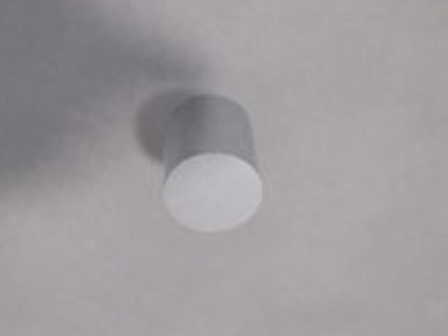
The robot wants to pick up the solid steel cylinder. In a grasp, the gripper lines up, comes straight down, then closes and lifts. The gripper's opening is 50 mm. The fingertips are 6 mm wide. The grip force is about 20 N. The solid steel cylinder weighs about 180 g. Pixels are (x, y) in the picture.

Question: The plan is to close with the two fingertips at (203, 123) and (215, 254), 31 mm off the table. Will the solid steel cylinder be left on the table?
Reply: No
